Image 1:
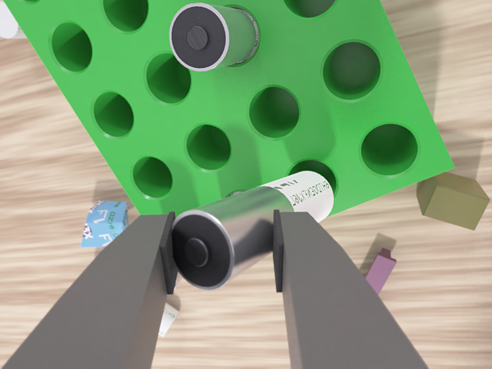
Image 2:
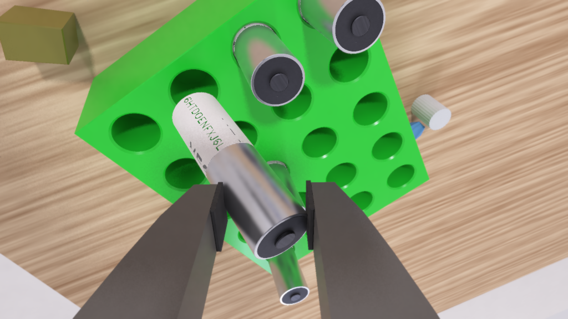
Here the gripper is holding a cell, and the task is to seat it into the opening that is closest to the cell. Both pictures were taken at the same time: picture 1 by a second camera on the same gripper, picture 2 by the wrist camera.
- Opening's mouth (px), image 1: (310, 184)
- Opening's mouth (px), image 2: (195, 92)
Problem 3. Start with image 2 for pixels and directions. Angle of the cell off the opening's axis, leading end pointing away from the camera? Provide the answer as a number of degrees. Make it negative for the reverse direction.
-9
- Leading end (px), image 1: (308, 196)
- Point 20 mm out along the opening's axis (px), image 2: (199, 113)
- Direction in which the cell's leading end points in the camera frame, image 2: [-0.54, -0.63, 0.56]
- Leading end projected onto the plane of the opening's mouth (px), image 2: (192, 95)
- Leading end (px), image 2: (196, 113)
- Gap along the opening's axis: 17.2 mm
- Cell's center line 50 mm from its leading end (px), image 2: (252, 193)
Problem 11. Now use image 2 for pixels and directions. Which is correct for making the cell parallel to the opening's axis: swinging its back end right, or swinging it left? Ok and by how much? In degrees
Left, 16 degrees
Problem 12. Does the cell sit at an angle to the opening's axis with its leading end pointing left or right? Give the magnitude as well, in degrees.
Left, 16 degrees
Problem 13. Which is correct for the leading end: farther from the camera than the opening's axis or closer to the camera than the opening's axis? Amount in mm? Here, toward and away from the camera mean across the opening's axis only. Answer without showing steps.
Farther, 1.2 mm
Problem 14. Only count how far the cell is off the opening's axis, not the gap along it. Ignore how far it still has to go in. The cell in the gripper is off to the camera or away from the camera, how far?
Away from the camera, 1.2 mm.
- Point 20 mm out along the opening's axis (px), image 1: (304, 202)
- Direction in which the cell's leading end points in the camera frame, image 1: [0.52, -0.17, 0.84]
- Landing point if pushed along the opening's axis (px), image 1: (313, 182)
